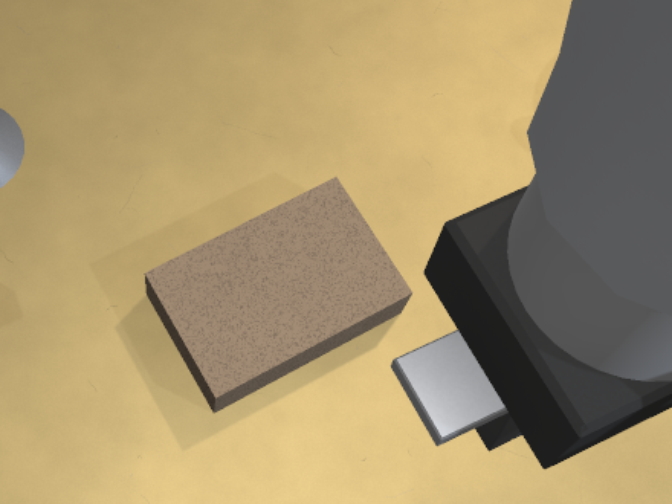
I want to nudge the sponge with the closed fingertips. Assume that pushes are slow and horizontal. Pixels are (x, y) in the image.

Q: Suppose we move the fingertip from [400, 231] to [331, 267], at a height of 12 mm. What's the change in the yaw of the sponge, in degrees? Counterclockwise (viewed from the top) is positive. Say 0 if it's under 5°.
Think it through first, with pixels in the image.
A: In the image, it goes mostly left.
The center of mass is at [275, 293].
The push's line passes through the center of mass.
Pushing left, through the center of mass, slides it with almost no turn.
Answer: 0
